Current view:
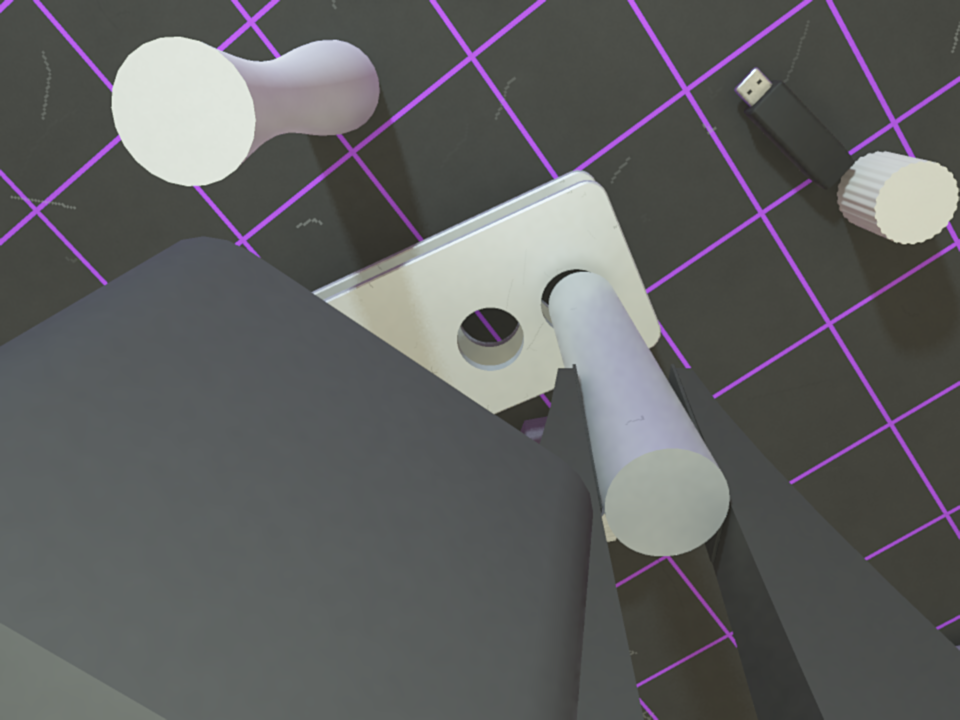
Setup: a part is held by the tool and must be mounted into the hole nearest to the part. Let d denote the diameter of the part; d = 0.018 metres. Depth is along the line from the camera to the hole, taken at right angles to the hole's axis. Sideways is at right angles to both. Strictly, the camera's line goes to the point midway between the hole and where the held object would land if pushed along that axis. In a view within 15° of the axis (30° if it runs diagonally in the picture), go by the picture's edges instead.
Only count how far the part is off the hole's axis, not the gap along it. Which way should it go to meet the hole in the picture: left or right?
Left

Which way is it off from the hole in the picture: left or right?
Right
